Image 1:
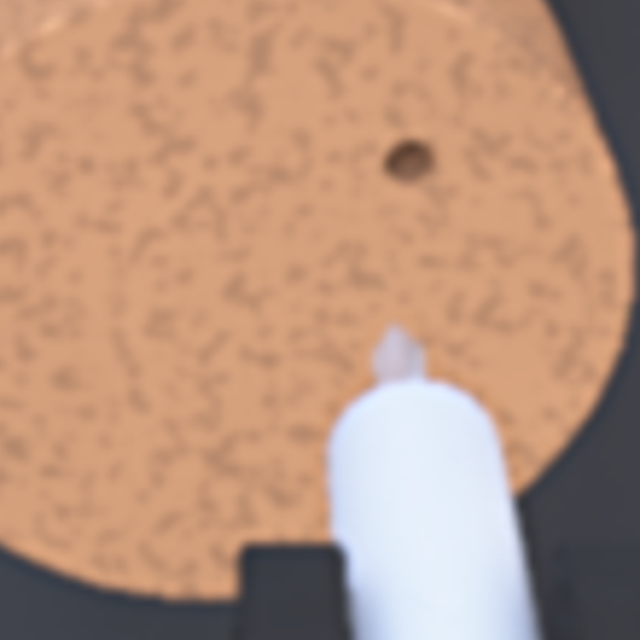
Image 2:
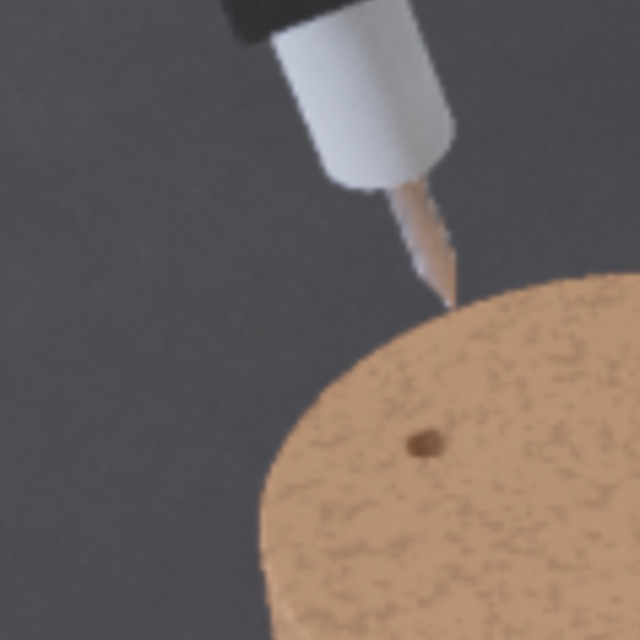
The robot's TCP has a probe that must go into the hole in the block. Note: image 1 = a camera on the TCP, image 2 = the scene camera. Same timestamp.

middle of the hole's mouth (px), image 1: [409, 161]
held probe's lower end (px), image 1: [394, 326]
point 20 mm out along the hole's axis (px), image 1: [445, 292]
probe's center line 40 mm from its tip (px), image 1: [430, 577]
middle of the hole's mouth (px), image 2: [427, 444]
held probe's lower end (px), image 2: [453, 306]
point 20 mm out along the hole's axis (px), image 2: [408, 289]
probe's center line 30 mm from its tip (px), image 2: [368, 91]
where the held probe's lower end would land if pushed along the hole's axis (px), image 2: [471, 459]
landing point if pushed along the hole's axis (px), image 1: [363, 195]
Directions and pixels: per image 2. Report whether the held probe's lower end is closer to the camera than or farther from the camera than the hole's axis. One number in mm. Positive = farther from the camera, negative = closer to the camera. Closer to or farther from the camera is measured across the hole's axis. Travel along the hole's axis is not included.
-3.3
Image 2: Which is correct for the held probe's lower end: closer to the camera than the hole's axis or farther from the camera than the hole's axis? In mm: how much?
closer, 3.3 mm
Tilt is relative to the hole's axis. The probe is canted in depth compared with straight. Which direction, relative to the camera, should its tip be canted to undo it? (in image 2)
Toward the camera
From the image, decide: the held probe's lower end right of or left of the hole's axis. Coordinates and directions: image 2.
right
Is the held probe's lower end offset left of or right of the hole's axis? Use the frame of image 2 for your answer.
right
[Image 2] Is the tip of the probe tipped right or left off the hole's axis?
right
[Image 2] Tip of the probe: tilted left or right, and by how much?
Right by 10.8°
